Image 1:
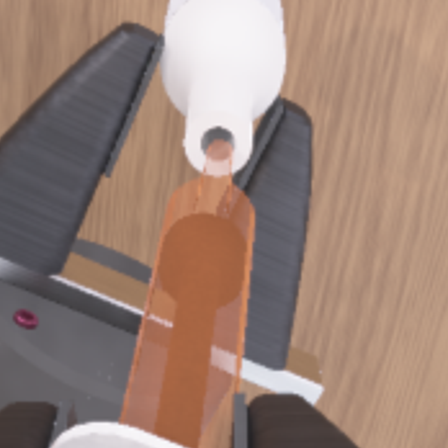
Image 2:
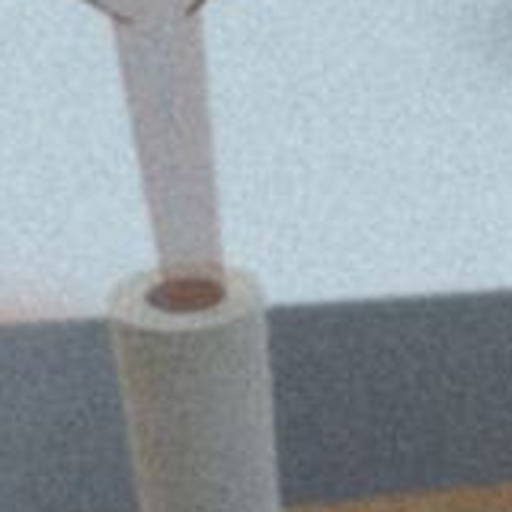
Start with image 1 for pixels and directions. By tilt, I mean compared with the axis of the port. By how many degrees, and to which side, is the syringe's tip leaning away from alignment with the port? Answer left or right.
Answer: 2.9 degrees, right
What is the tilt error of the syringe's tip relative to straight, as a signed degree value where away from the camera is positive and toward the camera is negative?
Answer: -3.8°
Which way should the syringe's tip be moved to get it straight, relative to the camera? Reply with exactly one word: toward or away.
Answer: away
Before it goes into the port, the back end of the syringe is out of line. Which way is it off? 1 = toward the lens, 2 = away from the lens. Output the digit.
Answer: 2
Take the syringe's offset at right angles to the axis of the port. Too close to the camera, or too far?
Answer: Too far.
